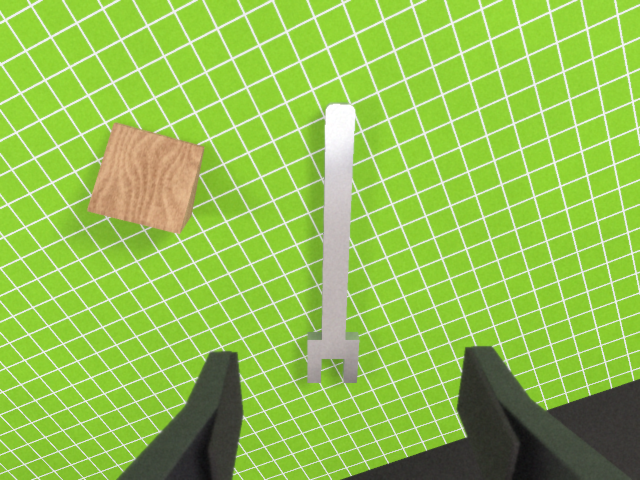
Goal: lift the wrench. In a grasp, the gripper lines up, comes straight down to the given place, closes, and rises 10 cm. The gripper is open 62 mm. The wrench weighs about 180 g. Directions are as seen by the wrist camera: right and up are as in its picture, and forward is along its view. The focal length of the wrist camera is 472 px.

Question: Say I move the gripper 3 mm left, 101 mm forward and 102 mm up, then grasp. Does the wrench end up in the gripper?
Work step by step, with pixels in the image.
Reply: Open fingertips: [268, 114] and [393, 113]
Their height above the table: 3 mm
Way in: clear.
The fingers overlap it by 5 mm from their tips.
Width at the pads: 13 mm
Once gripped, the pads press on it head-on.
Weight: about 180 g
Center of mass: [335, 271], 86 mm horizontally from the middle of where it's gripped
The pads can hold that.
Answer: Yes
